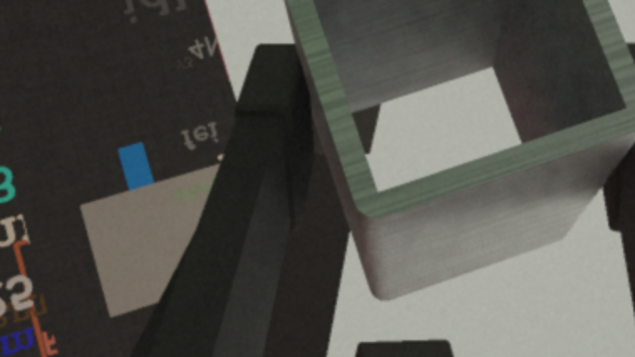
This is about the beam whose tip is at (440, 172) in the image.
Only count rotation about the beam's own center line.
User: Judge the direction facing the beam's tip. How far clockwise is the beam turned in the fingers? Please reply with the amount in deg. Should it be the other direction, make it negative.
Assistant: 20
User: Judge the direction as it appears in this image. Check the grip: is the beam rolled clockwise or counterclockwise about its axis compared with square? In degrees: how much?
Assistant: Counterclockwise, 20°
